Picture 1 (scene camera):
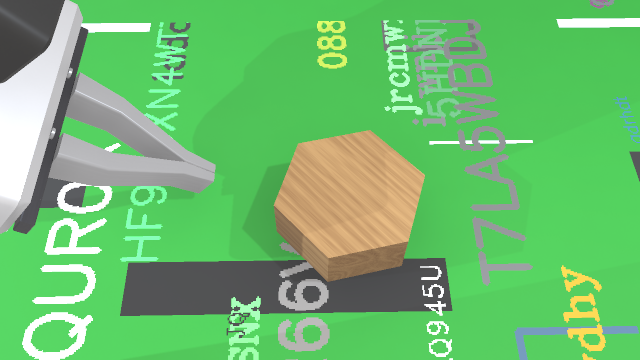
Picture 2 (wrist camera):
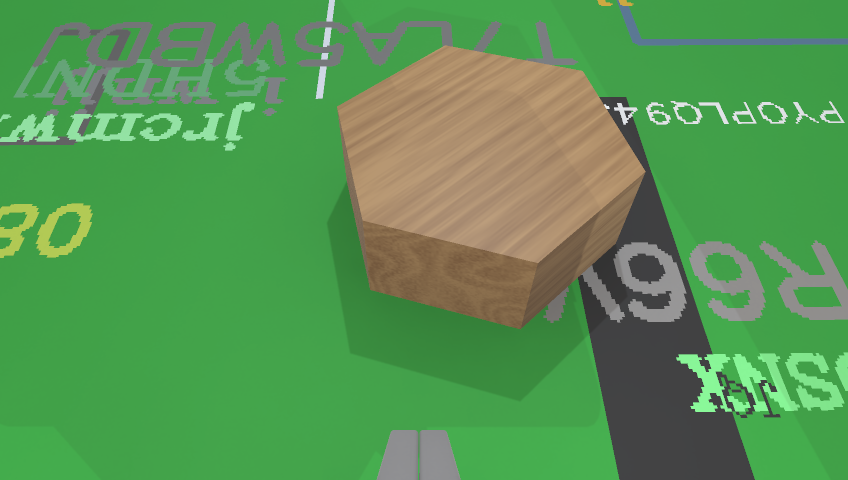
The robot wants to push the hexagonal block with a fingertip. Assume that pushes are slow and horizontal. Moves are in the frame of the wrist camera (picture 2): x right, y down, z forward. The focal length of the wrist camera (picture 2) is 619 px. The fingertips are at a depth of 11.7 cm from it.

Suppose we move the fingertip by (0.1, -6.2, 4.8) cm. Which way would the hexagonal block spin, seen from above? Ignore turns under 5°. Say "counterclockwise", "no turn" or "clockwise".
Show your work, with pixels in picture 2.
The push goes from (418, 467) to (425, 169).
In picture 2, it goes mostly up.
The center of mass is at (480, 176). Projected to the push's height, it's at (479, 180).
The push's line passes left of the center of mass.
Pushing up, left of the center of mass, turns it clockwise.
Answer: clockwise
